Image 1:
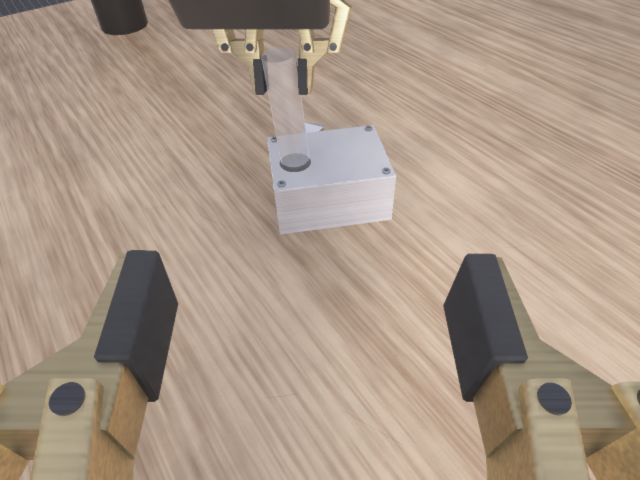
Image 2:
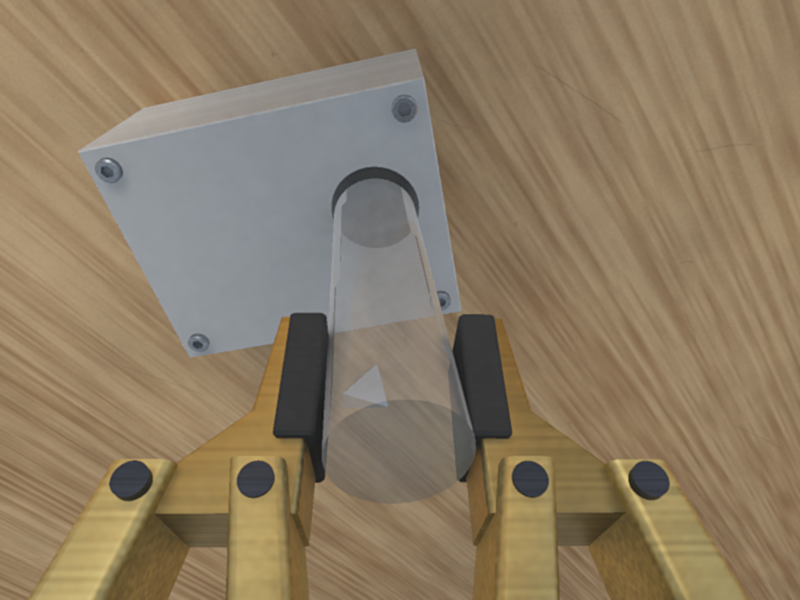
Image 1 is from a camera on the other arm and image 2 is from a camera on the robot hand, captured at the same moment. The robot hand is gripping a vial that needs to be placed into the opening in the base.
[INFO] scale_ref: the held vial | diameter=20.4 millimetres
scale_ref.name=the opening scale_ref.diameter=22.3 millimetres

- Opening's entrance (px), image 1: (295,162)
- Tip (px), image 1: (295,159)
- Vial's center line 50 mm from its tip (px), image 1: (284,94)
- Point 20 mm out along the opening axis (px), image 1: (293,138)
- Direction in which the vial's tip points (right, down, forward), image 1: [0.09, 0.69, 0.71]
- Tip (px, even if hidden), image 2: (374,216)
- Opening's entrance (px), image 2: (375,209)
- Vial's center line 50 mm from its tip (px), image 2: (387,336)
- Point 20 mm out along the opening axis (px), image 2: (373,246)
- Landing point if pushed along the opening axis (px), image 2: (375,212)
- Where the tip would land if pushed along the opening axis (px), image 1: (295,161)
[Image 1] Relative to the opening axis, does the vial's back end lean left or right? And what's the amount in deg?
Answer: Left, 4°
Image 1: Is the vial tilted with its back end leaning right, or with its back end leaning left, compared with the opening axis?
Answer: Left
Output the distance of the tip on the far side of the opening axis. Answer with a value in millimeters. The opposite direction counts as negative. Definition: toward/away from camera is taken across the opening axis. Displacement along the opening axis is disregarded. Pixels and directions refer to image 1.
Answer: 1
